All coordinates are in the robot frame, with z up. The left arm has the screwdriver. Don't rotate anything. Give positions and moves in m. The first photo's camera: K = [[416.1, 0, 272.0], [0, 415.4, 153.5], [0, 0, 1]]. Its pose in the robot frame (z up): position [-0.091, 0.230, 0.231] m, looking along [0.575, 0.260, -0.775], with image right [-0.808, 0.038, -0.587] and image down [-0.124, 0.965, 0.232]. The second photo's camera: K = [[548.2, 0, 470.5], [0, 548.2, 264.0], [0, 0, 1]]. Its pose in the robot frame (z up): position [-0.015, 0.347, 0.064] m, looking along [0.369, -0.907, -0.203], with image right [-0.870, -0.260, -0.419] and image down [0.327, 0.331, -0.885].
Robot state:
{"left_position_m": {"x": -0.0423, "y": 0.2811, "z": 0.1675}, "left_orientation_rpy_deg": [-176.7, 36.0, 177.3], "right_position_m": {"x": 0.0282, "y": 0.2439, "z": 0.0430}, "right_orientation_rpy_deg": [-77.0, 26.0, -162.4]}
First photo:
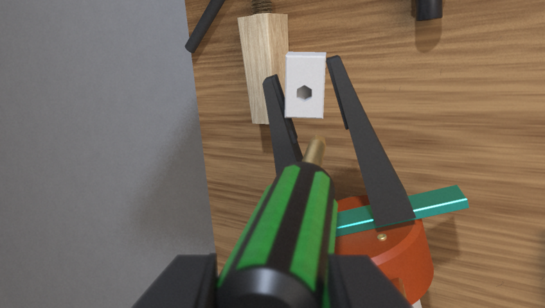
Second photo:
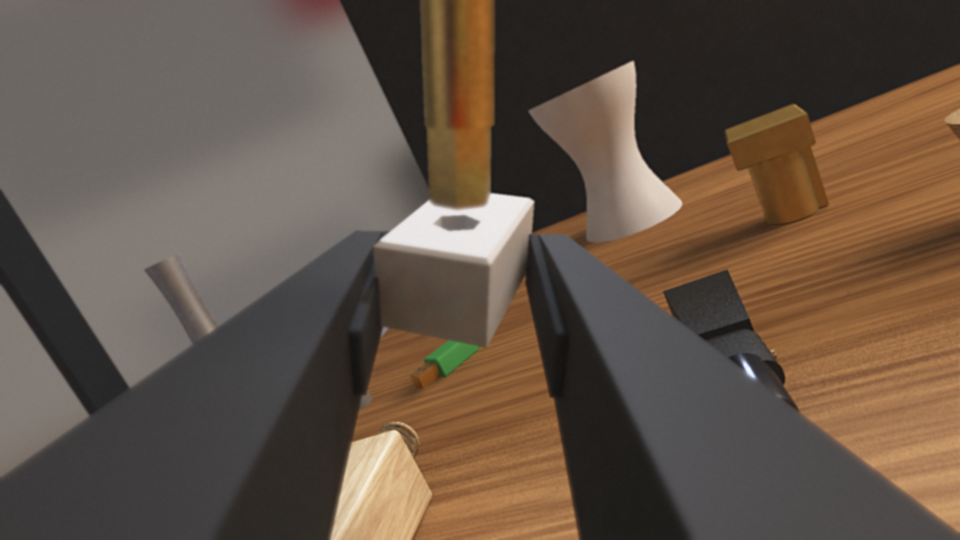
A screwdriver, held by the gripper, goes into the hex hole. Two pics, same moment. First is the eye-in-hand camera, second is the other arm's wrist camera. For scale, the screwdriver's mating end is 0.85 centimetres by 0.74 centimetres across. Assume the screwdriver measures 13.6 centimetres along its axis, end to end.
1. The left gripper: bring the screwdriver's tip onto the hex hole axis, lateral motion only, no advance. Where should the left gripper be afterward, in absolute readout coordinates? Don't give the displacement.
{"x": -0.0371, "y": 0.2589, "z": 0.1726}
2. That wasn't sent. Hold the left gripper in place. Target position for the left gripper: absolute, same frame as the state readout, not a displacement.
{"x": -0.0423, "y": 0.2811, "z": 0.1675}
